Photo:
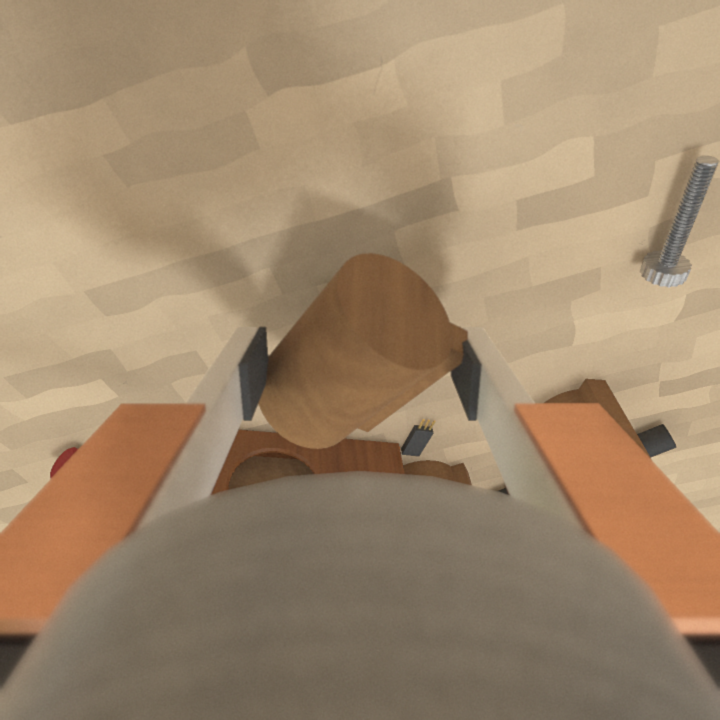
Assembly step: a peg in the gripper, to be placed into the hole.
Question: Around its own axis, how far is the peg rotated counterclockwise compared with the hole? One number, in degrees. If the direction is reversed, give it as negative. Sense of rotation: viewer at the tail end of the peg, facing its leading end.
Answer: -6
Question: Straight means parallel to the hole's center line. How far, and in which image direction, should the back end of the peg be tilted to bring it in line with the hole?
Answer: 18° to the left
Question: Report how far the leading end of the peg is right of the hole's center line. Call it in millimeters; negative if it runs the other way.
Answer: 1.9
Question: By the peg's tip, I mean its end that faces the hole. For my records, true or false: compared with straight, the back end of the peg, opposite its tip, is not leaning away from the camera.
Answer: True
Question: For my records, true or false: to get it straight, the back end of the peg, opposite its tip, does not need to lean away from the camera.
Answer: False
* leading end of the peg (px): (307, 396)
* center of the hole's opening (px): (276, 487)
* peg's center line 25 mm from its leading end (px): (346, 359)
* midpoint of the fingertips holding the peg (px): (359, 351)
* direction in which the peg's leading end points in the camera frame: [-0.53, 0.49, 0.69]
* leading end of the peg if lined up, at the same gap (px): (301, 396)
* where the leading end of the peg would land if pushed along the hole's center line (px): (281, 487)
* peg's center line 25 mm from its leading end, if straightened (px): (323, 340)
